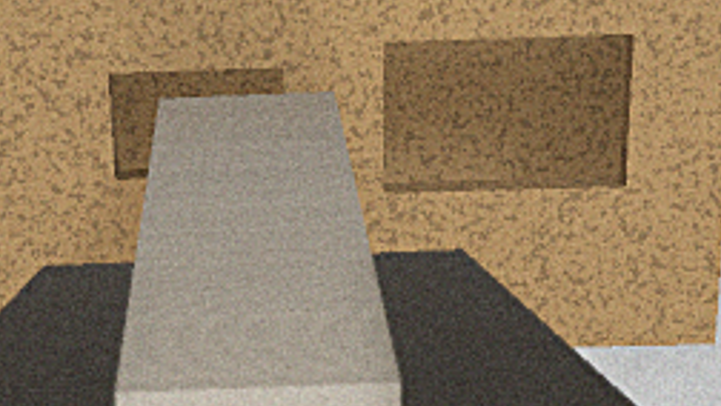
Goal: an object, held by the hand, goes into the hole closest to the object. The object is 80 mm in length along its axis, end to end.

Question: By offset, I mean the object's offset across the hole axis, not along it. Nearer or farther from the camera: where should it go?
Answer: nearer
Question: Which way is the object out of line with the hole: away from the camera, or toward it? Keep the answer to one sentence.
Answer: It is out of line away from the camera.
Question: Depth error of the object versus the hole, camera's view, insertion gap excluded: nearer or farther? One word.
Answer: farther
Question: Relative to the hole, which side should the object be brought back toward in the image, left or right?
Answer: Left
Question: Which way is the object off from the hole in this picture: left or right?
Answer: right
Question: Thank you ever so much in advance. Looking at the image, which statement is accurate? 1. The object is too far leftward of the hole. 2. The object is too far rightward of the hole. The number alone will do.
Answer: 2
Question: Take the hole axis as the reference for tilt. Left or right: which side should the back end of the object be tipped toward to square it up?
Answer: Left
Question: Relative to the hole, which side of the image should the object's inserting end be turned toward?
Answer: Right
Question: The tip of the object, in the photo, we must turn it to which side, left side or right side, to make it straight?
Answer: right
